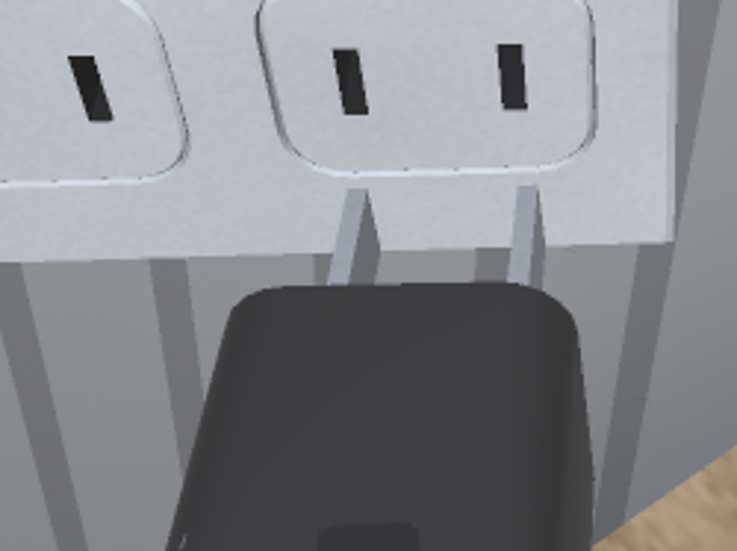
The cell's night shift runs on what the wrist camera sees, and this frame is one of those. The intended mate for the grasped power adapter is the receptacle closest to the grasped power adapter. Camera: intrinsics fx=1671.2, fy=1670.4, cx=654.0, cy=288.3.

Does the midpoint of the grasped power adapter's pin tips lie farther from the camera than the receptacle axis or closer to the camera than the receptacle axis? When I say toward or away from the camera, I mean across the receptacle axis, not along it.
Farther
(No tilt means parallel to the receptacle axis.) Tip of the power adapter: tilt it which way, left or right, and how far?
4° to the left
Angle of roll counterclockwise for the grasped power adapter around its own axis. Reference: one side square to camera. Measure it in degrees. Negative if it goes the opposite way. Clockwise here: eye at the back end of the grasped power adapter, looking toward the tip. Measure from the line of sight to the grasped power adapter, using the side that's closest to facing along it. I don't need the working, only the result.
14
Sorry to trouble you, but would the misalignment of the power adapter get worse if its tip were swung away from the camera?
Yes
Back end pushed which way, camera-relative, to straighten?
Away from the camera.
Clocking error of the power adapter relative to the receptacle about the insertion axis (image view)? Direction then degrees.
CCW 3 deg
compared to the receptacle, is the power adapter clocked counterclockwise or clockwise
counterclockwise
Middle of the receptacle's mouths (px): (431, 80)
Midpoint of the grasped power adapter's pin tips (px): (448, 214)
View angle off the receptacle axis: 41 degrees
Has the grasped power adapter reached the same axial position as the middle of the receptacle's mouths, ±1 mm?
No
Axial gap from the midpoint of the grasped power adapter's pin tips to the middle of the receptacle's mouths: 12.0 mm
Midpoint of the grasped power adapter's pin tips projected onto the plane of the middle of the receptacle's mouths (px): (454, 108)
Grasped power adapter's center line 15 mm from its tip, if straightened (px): (440, 368)
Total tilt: 4 degrees
